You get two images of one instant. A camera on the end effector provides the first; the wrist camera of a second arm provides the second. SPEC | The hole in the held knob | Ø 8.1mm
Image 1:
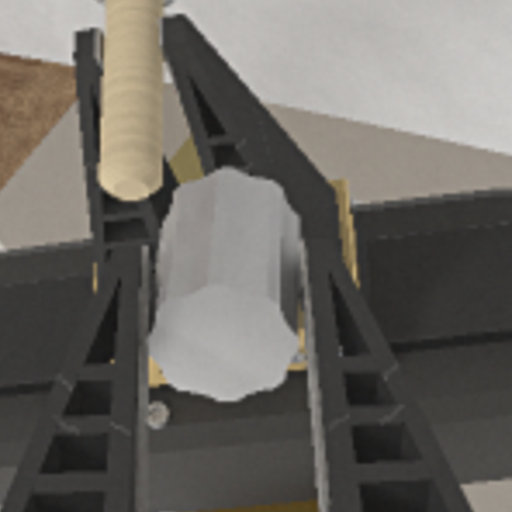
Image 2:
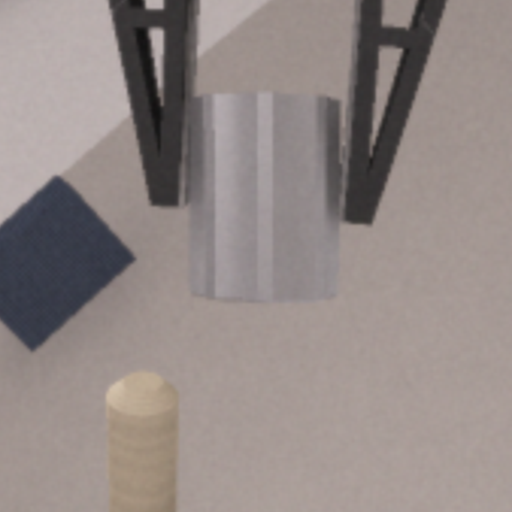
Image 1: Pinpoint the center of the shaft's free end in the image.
(130,190)

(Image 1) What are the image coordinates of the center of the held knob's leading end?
(231,224)

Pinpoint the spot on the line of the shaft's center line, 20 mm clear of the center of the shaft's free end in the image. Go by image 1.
(128,337)

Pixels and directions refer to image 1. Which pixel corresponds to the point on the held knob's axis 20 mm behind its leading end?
(222,342)

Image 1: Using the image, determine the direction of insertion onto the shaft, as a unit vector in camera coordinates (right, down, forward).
[-0.03, -0.88, 0.47]

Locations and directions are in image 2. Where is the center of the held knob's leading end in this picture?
(263,295)

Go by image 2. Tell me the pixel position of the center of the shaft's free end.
(142,382)

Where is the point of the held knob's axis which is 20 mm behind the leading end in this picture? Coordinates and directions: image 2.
(264,103)

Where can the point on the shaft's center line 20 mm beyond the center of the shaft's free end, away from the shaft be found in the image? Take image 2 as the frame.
(142,206)

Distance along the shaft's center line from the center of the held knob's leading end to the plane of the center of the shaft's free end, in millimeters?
8.8 mm

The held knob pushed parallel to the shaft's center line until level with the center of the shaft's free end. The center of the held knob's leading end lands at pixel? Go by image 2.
(258,367)

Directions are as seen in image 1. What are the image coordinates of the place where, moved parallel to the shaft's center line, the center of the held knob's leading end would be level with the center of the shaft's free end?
(229,161)

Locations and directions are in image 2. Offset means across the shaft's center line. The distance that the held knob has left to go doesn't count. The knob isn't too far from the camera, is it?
Yes, it is.

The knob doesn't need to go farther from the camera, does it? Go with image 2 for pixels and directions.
No, it doesn't.

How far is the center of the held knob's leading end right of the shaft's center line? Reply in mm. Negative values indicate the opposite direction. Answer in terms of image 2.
12.3

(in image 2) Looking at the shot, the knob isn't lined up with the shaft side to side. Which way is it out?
Right

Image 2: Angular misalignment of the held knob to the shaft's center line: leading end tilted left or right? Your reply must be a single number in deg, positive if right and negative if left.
2

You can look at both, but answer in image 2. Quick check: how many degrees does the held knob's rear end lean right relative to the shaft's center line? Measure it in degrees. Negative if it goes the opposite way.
-2

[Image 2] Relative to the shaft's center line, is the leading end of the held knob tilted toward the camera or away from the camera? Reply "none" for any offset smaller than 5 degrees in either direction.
toward
